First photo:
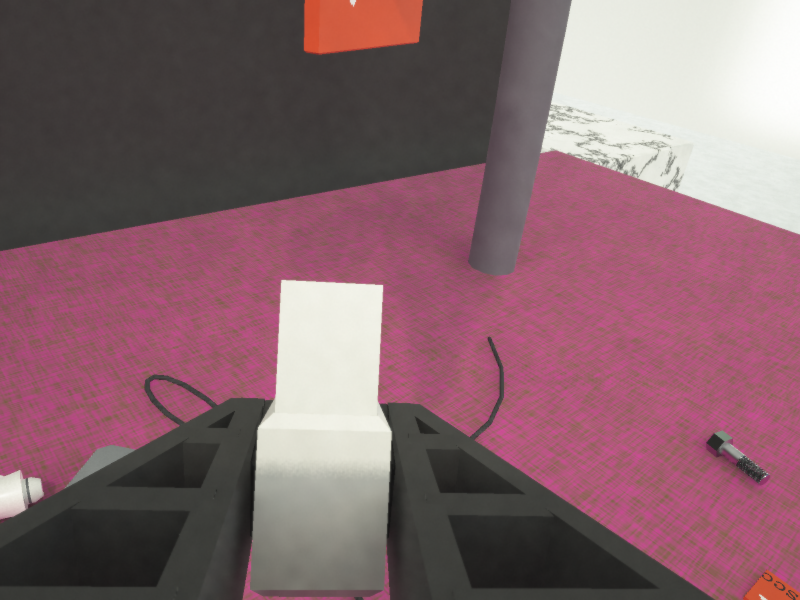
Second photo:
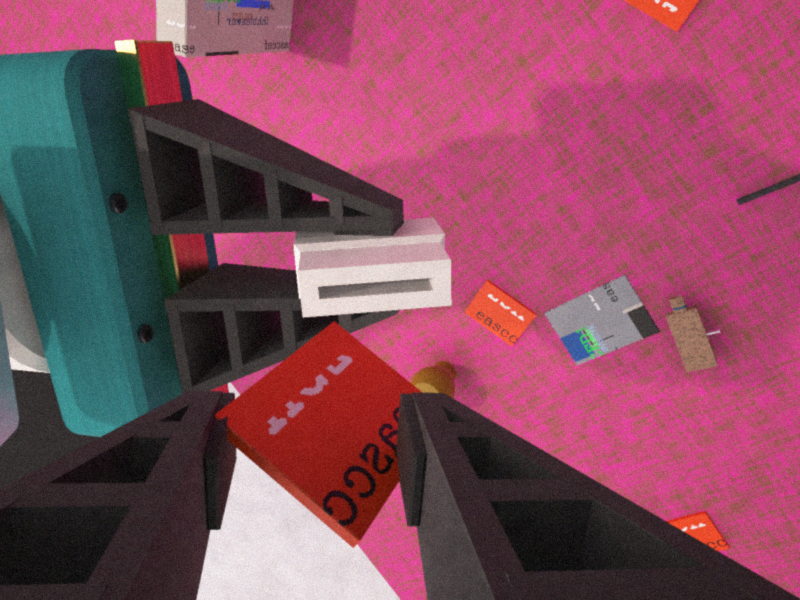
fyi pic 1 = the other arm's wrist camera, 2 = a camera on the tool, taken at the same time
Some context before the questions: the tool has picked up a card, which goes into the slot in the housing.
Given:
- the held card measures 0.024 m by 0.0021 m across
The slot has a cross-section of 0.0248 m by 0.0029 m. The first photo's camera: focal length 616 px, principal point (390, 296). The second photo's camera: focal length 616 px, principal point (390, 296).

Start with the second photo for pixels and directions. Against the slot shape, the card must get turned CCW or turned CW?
CCW
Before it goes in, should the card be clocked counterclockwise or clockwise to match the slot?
counterclockwise
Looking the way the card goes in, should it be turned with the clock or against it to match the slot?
Against it
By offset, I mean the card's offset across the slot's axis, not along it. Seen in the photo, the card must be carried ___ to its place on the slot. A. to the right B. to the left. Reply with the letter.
A
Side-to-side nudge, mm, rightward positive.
1 mm
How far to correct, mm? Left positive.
-1 mm
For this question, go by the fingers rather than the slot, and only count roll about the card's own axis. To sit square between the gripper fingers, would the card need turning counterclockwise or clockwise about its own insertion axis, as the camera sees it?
Counterclockwise
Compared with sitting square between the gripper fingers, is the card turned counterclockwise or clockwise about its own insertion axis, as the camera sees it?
Clockwise
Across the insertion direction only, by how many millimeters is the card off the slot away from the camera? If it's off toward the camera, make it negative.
+3 mm
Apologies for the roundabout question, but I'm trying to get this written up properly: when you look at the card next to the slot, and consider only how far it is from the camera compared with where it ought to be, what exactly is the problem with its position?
It's too far from the camera
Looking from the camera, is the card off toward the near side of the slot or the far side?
Far side
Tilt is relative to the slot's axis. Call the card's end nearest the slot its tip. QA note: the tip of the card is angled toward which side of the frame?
Right
